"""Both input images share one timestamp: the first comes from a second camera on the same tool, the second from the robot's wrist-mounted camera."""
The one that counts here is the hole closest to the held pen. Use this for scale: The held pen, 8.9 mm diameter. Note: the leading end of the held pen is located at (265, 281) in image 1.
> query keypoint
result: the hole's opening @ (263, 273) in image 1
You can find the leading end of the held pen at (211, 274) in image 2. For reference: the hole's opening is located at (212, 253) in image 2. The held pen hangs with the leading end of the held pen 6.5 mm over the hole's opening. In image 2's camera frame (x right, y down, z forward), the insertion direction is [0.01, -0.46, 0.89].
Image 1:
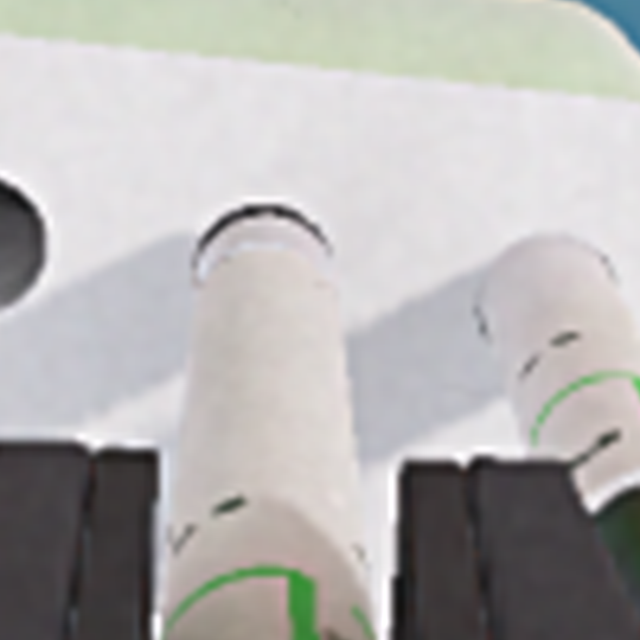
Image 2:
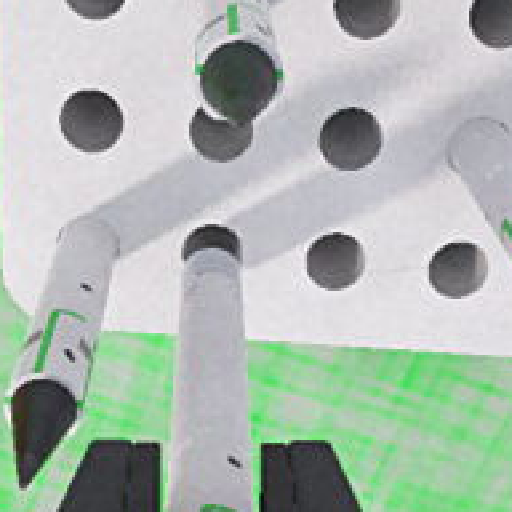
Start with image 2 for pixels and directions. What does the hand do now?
Shift the held pen 0.9 mm towards the camera. Then guide it straight in.
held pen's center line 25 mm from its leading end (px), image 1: (266, 380)
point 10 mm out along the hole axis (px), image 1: (263, 308)
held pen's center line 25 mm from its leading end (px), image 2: (211, 344)
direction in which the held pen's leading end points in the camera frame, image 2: [0.01, -0.46, 0.89]
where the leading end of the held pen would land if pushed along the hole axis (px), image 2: (211, 259)
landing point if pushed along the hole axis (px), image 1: (265, 260)
